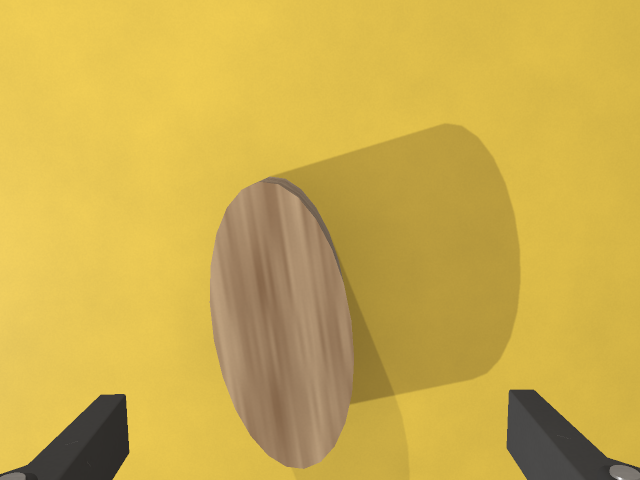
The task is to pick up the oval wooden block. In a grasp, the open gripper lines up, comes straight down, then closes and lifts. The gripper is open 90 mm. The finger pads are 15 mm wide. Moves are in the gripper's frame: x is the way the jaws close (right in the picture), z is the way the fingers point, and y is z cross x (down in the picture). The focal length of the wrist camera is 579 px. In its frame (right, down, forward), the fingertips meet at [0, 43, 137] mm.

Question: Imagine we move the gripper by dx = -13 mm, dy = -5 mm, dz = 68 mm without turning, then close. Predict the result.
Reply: It's held firmly, and lifts cleanly.
